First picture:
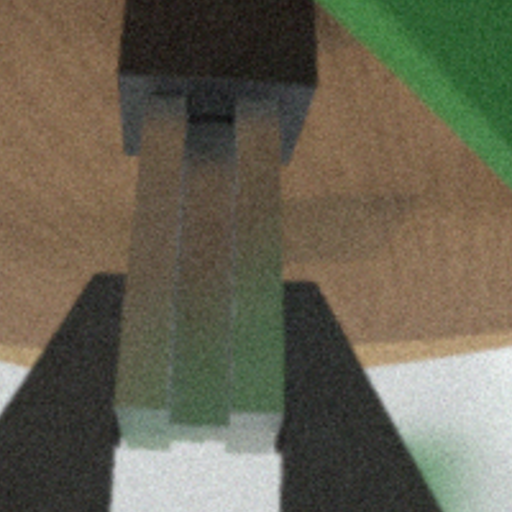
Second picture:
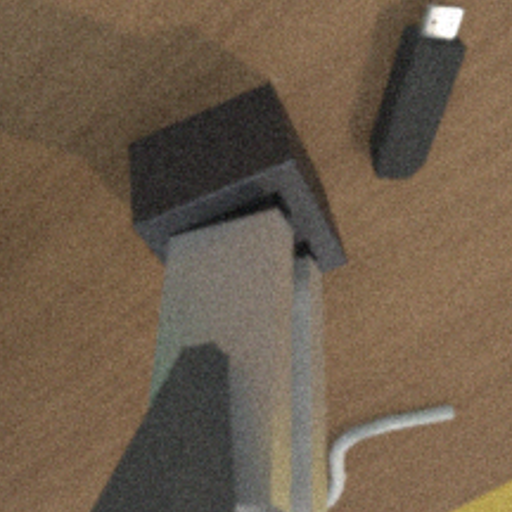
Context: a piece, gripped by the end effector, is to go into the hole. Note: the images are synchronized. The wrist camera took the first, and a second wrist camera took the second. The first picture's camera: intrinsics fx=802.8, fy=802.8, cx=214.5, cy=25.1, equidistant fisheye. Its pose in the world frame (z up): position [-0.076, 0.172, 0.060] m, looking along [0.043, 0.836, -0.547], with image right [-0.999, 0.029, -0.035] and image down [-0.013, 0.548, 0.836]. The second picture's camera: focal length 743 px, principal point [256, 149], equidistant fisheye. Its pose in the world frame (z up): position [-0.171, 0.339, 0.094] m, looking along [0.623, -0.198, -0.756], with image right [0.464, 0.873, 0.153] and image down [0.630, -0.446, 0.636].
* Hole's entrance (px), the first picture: [211, 125]
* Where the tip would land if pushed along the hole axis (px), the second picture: [246, 248]
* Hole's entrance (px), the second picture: [246, 247]
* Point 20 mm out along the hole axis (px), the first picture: [207, 231]
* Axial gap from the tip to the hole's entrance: 2 mm
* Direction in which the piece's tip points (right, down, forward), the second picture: [0.03, -0.71, 0.71]

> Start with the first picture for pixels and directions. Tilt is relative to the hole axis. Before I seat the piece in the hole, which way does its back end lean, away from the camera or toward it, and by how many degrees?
Toward the camera, by 12 degrees.

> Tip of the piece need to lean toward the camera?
Yes
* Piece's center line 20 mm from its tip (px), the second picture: [243, 347]
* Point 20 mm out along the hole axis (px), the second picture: [262, 329]
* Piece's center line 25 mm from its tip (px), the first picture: [205, 262]
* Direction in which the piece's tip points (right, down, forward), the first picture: [0.03, -0.71, 0.71]

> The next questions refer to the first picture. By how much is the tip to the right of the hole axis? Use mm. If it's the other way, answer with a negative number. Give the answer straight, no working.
0
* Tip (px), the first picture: [211, 137]
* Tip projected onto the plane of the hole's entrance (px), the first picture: [211, 125]
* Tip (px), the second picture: [247, 257]

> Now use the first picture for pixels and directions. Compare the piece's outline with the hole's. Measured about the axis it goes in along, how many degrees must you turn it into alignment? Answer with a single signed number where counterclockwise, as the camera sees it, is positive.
-3 degrees

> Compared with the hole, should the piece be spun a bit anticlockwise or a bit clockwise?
clockwise
